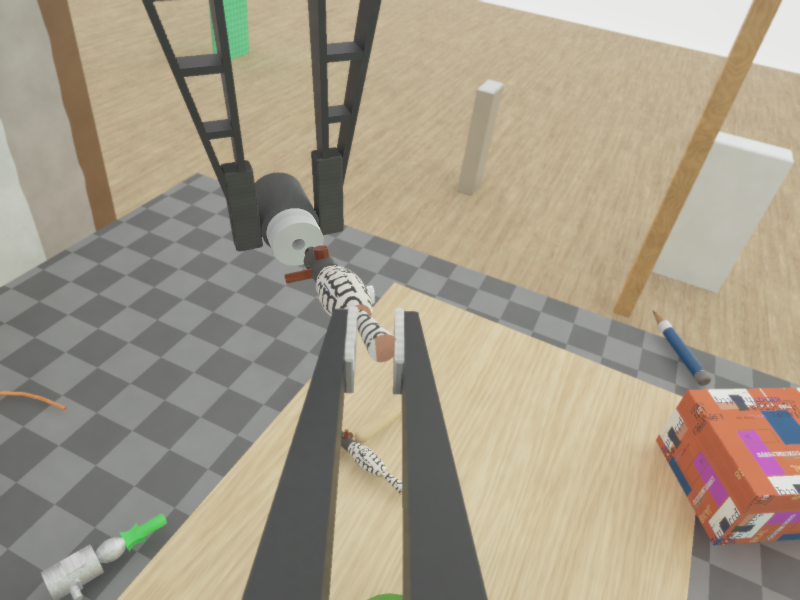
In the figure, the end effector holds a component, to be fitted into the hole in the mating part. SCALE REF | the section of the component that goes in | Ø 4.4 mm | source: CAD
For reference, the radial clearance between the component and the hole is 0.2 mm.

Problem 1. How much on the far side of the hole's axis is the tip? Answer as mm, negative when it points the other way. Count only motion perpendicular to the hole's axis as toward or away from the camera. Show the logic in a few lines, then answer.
Tip at [310, 252], hole at [298, 244]
Gap along the axis ≈ 8.1 mm
Pushed straight in, it lands at [304, 239]
Its miss has a component of 2.8 px towards the camera
Scale that way ≈ 2.28 px/mm
Offset = 2.8 / 2.28 = 1.2 mm
Answer: -1.2
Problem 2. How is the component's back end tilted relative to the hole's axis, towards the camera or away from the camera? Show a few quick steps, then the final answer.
Tip at [310, 252]
50 mm back along its center line: [355, 311]
If it were straight, that would be at [360, 355]
The difference has a component of 35.7 px towards the camera
At about 2.41 px/mm, that's 35.7 / 2.41 = 14.8 mm
Its back end leans asin(14.8 / 50) = 17° that way, so its tip points away from the camera
Answer: towards
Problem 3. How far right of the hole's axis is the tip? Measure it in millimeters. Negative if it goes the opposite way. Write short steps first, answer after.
Tip at [310, 252], hole at [298, 244]
Gap along the axis ≈ 8.1 mm
Pushed straight in, it lands at [304, 239]
Its miss has a component of 7.5 px right
Scale that way ≈ 2.89 px/mm
Offset = 7.5 / 2.89 = 2.6 mm
Answer: 2.6
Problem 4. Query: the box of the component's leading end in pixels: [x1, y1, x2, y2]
[304, 246, 317, 258]
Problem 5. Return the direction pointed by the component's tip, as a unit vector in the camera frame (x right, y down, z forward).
[-0.37, -0.38, 0.85]
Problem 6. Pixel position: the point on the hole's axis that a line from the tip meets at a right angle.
[304, 258]
